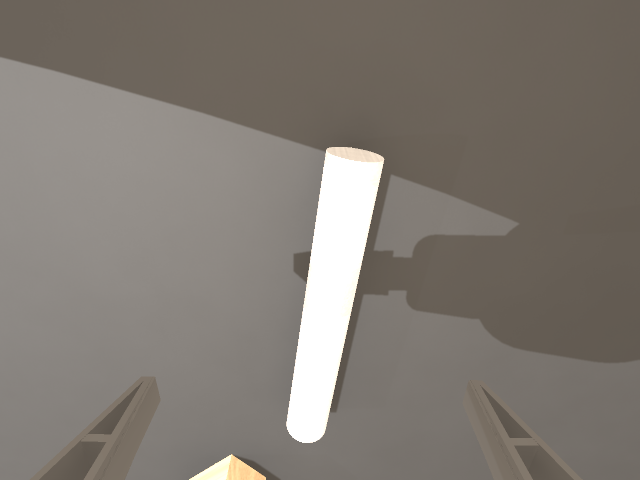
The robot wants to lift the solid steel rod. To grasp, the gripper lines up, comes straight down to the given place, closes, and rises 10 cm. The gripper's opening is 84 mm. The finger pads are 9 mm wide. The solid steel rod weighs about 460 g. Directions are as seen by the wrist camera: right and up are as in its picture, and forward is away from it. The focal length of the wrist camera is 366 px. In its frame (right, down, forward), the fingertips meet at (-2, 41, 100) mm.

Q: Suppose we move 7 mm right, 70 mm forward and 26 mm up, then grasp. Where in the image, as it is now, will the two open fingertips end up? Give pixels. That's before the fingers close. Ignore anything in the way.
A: (239, 271) and (420, 274)

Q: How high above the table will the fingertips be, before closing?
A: 3 mm

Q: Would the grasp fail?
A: No.

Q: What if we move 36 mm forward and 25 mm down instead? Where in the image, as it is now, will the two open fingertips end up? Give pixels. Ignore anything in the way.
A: (200, 416) and (427, 418)

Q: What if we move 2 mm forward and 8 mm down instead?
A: (161, 416) and (462, 419)
